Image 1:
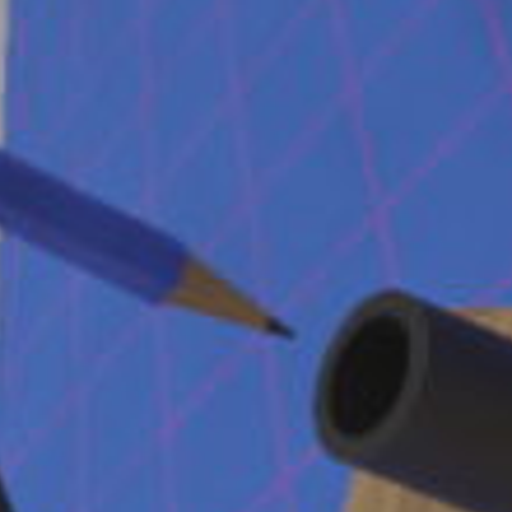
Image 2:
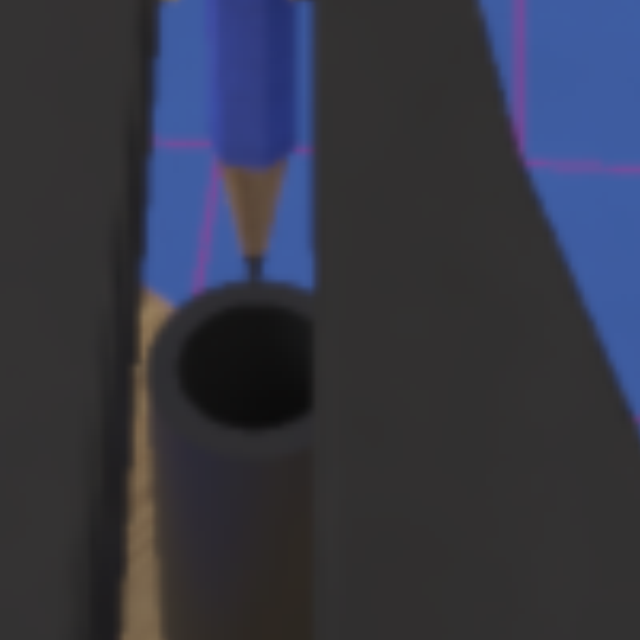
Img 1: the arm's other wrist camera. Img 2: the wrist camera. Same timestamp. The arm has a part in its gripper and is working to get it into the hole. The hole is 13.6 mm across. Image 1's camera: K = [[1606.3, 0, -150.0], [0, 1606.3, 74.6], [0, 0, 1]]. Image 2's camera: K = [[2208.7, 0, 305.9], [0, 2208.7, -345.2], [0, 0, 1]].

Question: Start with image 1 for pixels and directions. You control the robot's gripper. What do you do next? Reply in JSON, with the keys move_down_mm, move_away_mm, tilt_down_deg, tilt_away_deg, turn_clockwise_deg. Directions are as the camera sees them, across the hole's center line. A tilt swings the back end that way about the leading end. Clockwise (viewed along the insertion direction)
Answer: {"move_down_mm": 0.7, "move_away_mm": -1.0, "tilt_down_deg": 4, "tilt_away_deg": -5, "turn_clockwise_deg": 0}
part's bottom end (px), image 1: (293, 336)
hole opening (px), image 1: (367, 374)
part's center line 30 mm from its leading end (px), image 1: (38, 207)
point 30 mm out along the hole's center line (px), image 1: (115, 270)
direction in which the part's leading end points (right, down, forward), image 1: [0.89, 0.45, 0.10]
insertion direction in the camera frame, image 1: [0.90, 0.38, 0.19]
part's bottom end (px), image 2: (254, 282)
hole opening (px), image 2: (255, 365)
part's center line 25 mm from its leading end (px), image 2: (251, 35)
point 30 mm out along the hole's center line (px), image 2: (251, 107)
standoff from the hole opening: 9 mm
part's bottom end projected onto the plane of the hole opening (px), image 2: (256, 353)
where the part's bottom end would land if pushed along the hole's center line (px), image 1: (365, 366)
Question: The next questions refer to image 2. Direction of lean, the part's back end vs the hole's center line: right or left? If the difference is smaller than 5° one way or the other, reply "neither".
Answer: neither
